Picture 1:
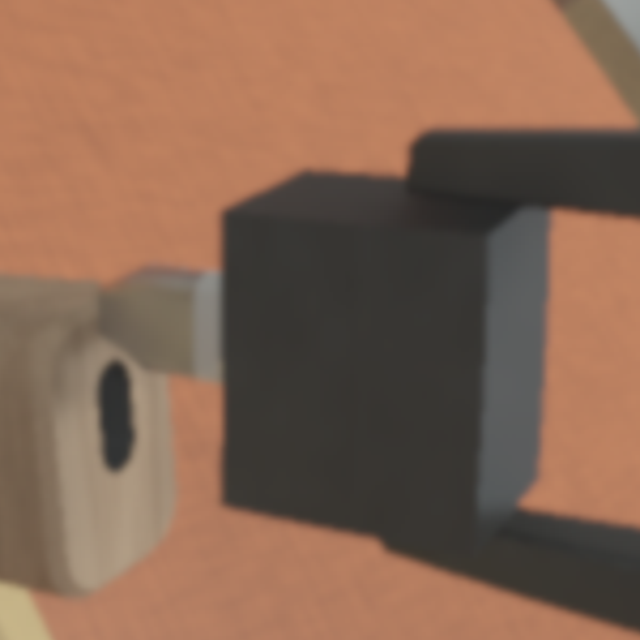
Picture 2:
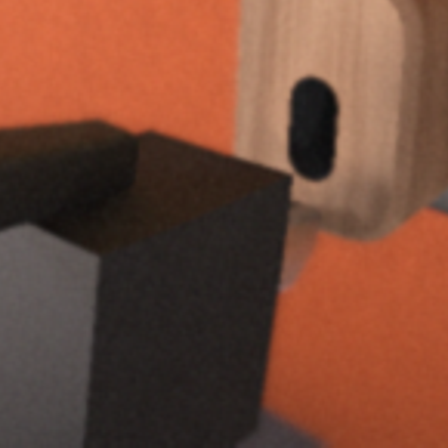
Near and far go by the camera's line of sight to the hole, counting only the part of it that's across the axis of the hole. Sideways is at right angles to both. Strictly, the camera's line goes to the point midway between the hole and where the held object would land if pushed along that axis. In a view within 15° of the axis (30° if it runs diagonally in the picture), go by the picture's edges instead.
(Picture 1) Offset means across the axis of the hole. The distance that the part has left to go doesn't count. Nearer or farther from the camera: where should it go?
farther
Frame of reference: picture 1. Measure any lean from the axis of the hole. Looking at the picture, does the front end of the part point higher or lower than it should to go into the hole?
higher
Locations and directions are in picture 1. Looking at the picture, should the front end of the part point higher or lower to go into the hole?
lower
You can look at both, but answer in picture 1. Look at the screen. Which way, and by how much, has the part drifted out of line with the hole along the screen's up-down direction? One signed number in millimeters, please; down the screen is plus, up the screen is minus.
-9.5 mm
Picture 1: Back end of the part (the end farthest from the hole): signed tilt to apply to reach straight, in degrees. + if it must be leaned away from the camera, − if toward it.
-2°
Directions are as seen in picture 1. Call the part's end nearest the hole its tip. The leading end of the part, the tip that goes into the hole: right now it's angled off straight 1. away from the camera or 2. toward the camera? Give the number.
2
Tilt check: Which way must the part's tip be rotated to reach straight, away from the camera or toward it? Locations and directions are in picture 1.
The tip must be rotated 2° away from the camera.
